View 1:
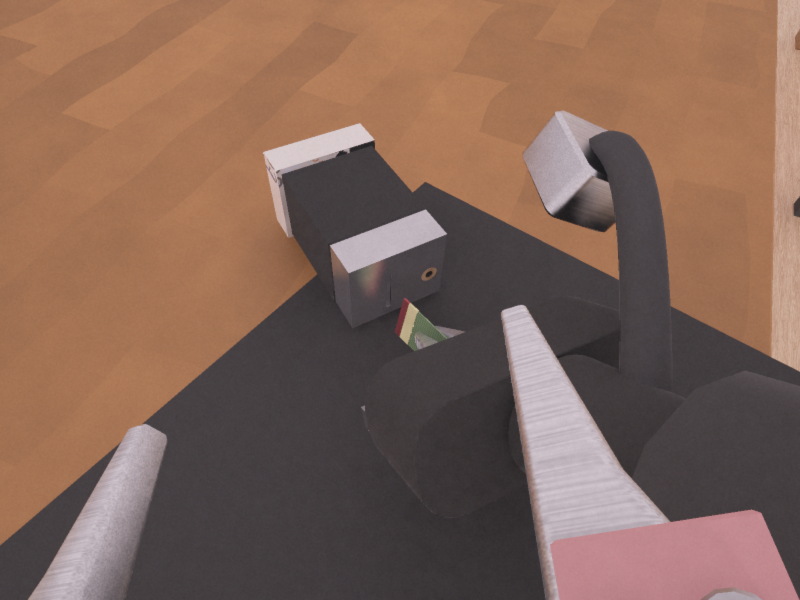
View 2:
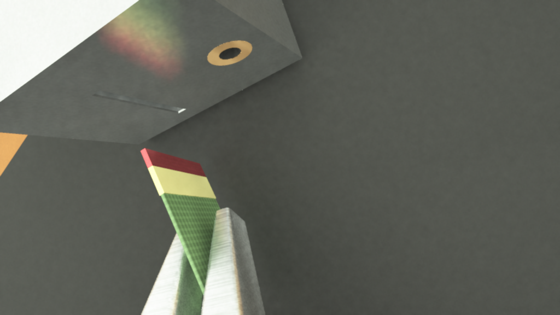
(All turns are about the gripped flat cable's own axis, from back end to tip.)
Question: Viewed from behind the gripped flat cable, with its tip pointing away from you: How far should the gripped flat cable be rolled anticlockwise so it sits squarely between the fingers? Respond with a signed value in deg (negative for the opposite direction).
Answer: 8

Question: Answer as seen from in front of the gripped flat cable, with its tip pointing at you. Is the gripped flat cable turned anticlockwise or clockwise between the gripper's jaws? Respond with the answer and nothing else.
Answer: anticlockwise
